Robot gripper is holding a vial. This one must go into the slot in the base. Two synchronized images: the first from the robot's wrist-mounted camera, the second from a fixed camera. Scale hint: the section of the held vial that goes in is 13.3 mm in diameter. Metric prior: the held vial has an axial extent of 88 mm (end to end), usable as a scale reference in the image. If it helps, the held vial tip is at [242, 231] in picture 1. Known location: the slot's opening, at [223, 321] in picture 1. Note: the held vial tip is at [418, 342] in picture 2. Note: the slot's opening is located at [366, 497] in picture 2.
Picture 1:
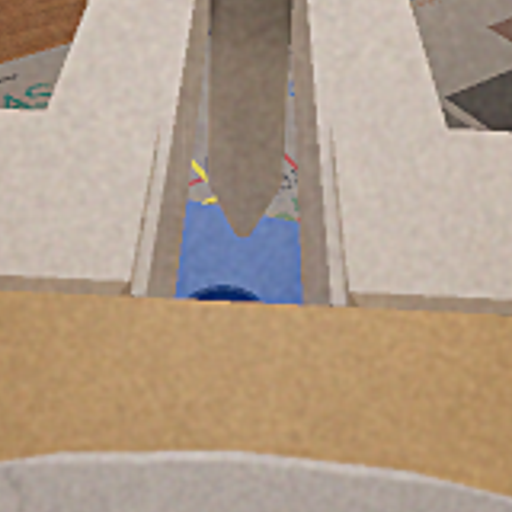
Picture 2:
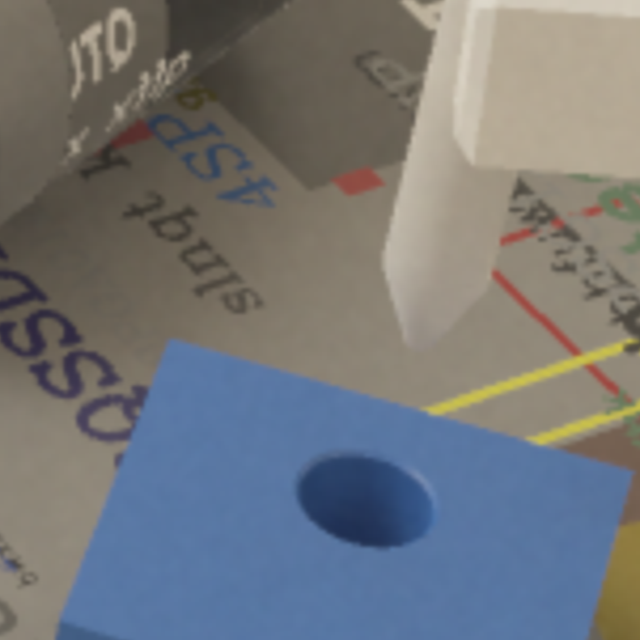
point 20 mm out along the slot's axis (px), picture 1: [225, 239]
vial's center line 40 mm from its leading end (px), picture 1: [249, 39]
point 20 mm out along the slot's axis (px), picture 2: [395, 380]
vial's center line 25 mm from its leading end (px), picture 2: [456, 188]
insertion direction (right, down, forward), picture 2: [-0.06, 0.79, 0.60]
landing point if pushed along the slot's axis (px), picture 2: [383, 484]
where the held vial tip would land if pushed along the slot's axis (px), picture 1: [238, 331]

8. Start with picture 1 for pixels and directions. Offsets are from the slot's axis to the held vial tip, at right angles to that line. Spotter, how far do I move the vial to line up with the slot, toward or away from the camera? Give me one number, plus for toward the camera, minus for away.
-2.2 mm

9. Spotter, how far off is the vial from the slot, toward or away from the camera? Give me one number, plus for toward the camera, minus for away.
+2.2 mm

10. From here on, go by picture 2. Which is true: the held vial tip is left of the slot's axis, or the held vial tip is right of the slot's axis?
right

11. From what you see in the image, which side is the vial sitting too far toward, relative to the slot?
The right
